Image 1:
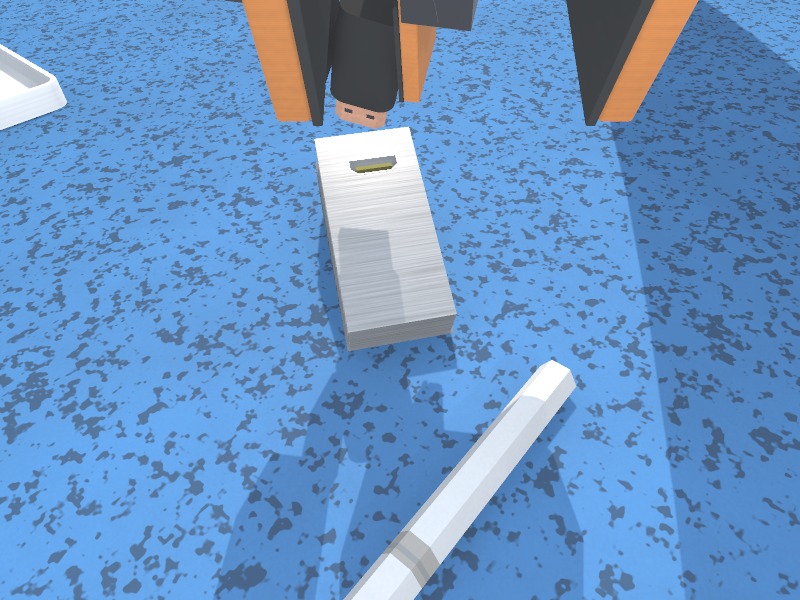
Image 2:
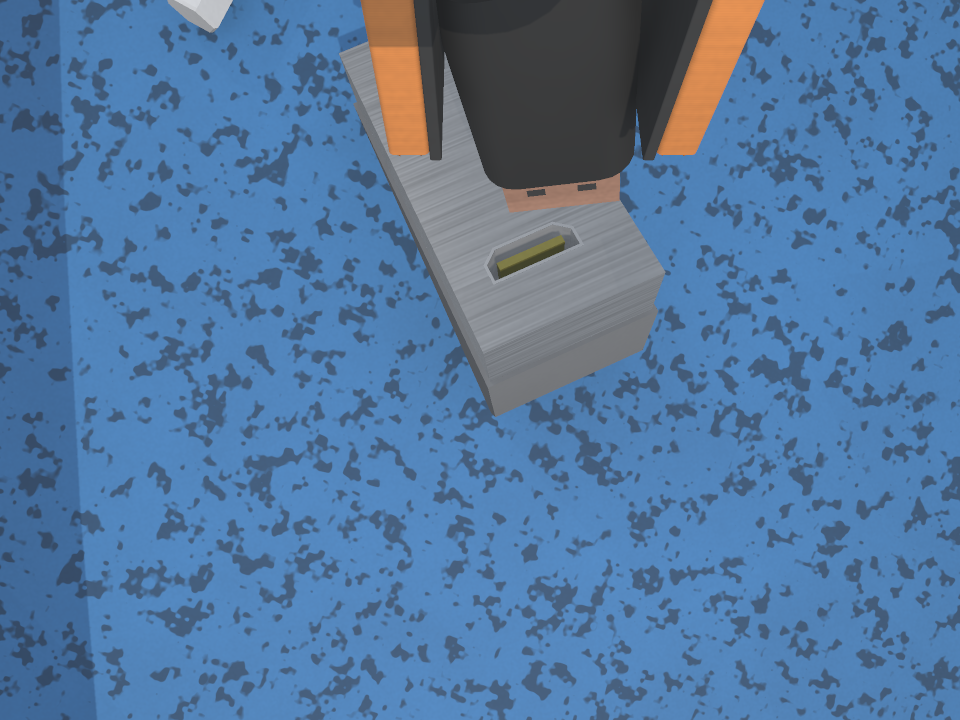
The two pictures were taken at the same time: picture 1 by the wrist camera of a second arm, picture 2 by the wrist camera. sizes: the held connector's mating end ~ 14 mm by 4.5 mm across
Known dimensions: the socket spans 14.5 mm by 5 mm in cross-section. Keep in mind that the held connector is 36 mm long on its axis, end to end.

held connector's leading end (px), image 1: (359, 118)
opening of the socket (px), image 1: (373, 164)
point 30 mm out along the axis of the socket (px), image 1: (374, 93)
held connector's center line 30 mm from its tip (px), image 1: (372, 28)
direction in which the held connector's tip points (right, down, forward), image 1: [-0.16, 0.41, 0.90]
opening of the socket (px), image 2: (530, 249)
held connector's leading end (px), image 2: (563, 192)
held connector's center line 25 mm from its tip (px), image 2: (543, 50)
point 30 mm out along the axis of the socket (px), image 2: (526, 116)
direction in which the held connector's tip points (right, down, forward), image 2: [0.19, 0.29, 0.94]
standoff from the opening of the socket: 17.4 mm
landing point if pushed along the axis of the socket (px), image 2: (559, 258)
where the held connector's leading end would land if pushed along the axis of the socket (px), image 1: (360, 157)
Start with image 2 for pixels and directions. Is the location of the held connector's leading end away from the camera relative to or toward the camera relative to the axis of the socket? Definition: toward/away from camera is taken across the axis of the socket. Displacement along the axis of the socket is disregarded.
toward
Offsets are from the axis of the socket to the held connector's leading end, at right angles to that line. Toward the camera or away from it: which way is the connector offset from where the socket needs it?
Toward
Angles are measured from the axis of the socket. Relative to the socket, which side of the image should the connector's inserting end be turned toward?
Left
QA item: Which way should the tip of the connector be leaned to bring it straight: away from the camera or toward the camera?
The tip should be leaned 3° toward the camera.
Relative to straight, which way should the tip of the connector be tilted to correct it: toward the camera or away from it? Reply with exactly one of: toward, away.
toward
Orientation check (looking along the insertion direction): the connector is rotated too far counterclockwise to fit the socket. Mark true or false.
False
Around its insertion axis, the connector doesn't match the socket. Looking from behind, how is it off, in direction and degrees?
Clockwise by 24°
